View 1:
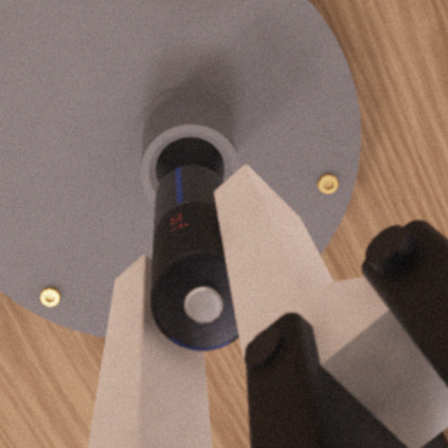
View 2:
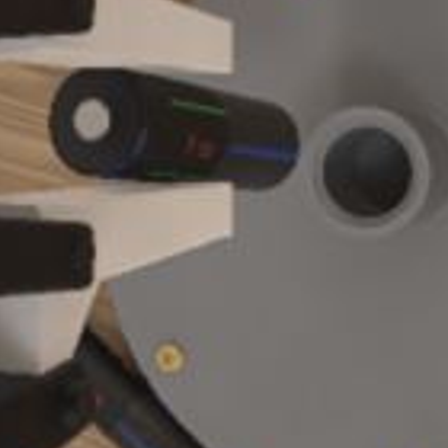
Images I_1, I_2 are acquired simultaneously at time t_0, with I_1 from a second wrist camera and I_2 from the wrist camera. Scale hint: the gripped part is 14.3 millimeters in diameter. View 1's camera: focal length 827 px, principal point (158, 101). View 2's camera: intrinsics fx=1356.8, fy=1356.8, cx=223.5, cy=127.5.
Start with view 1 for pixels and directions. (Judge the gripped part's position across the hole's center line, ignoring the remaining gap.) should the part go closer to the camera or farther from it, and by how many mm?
farther from the camera, 8.9 mm
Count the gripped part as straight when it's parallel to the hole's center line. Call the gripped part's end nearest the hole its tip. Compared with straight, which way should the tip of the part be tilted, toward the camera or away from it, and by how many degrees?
Toward the camera, 6.8°
